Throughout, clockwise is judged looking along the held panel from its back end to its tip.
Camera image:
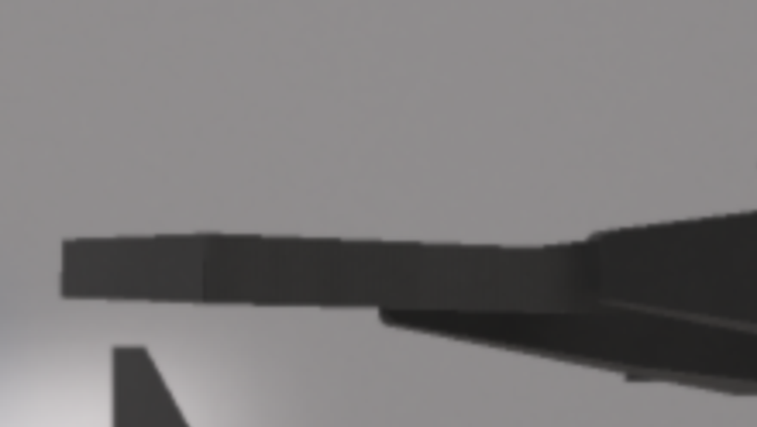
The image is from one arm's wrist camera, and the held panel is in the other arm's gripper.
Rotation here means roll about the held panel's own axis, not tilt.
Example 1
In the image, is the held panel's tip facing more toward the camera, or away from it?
toward
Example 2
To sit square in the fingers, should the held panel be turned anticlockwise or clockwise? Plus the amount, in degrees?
5 degrees clockwise
